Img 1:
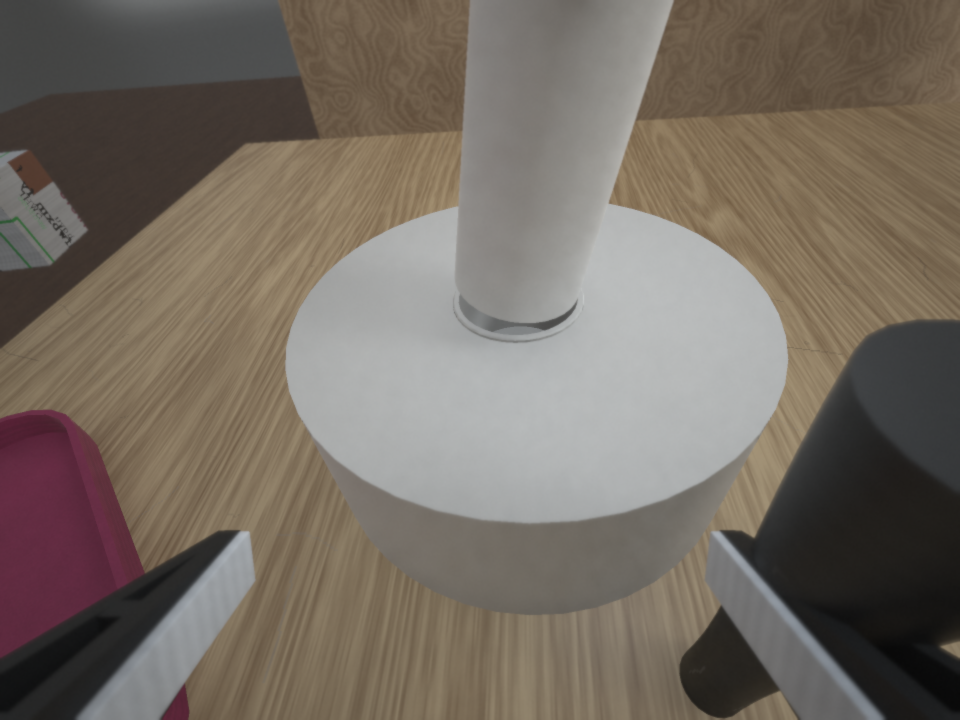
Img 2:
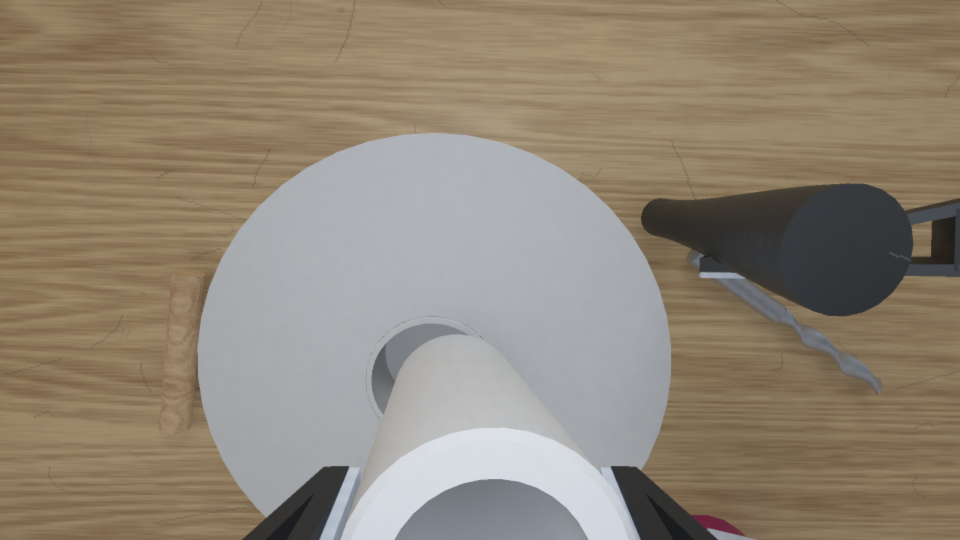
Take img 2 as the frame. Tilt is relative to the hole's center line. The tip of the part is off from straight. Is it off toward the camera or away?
away
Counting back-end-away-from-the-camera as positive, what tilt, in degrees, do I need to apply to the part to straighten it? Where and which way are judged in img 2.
10 degrees
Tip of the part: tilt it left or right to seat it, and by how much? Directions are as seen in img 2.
Right by 3°
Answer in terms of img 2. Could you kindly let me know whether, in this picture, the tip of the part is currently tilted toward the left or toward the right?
The tip is tilted toward the left.
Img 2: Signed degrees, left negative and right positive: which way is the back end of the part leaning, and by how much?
+3°
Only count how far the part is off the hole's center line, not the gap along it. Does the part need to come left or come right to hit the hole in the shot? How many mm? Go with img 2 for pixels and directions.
Left, 7.1 mm
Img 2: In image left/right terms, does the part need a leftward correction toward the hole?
Yes
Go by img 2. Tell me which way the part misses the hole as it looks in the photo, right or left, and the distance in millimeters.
Right, 7.1 millimeters
